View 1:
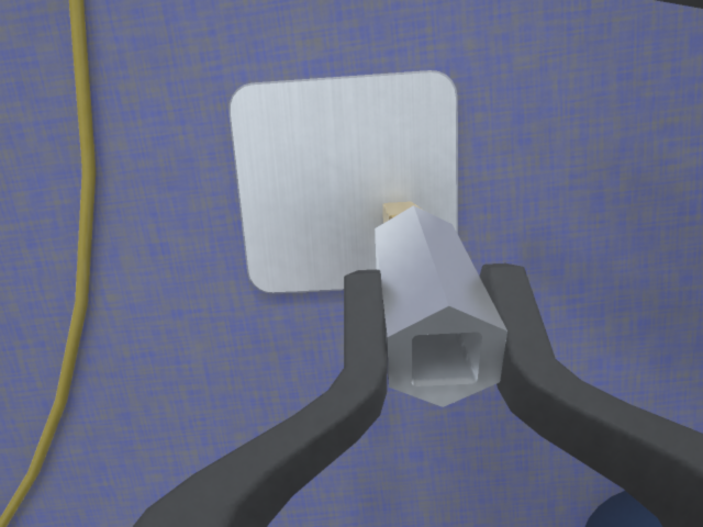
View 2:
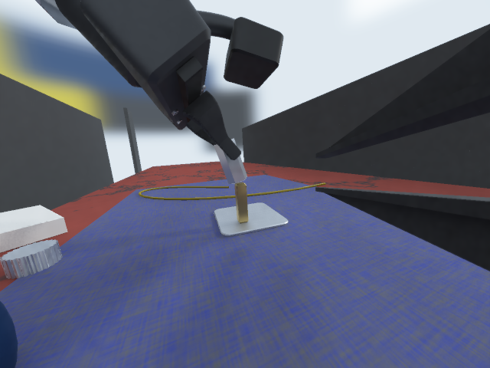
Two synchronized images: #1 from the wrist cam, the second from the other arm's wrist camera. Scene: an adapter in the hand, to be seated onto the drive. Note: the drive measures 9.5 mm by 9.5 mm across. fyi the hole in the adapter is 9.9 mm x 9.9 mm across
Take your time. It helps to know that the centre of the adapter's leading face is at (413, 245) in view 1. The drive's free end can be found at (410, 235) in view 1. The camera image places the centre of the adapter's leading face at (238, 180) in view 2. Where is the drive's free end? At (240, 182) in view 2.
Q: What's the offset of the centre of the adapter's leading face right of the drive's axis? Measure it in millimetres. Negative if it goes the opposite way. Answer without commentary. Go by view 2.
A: -1.8

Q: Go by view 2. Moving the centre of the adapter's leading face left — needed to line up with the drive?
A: no

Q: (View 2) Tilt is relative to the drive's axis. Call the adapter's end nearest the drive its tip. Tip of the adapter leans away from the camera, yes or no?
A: Yes

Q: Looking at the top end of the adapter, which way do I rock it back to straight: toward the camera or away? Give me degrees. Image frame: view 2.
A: Away from the camera, 5°

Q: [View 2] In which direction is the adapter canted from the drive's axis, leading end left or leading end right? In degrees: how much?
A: 16 degrees right

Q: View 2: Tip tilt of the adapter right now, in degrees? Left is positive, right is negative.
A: -16°

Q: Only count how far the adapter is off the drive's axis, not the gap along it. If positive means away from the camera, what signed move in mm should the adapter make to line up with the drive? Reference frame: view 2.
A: +0.6 mm

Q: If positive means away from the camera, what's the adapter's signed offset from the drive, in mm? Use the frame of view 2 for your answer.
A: -0.6 mm
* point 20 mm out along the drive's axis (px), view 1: (422, 252)
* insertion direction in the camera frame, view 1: [0.03, -0.22, 0.98]
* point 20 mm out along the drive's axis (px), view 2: (238, 161)
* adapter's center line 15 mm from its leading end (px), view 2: (232, 165)
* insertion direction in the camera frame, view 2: [0.06, 0.98, 0.18]
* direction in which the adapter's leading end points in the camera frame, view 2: [0.32, 0.91, 0.27]
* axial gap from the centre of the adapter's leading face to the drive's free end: 2.8 mm
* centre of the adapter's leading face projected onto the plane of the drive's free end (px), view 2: (238, 183)
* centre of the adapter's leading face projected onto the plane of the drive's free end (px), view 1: (411, 243)
